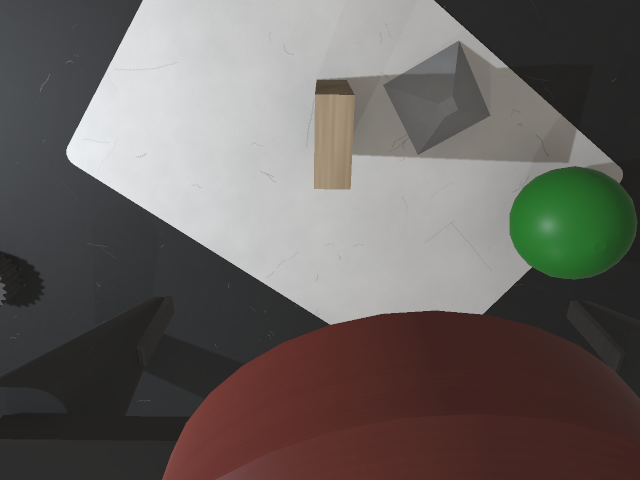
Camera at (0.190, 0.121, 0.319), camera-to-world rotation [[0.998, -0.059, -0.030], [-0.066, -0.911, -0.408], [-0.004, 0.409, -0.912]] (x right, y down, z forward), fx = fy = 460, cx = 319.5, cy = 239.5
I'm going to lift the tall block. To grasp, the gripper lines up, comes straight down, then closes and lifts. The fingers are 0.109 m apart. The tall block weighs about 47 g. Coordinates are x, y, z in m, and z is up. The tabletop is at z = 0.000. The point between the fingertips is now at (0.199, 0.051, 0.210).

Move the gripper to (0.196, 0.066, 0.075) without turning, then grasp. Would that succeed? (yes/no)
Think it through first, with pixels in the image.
Open fingertips: (236, 143) and (441, 146)
Their height above the table: 0.075 m
Way in: clear.
The fingers overlap it by 0.006 m from their tips.
Width at the pads: 0.019 m
Once gripped, the pads press on it head-on.
Weight: about 47 g
Center of mass: (331, 129), 0.002 m horizontally from the middle of where it's gripped
The pads can hold that.
Answer: yes

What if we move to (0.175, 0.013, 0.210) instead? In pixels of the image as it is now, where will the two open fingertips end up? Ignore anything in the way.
(120, 414) and (468, 417)

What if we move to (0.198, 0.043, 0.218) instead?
(164, 348) and (570, 352)

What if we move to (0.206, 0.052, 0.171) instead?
(225, 241) and (533, 244)
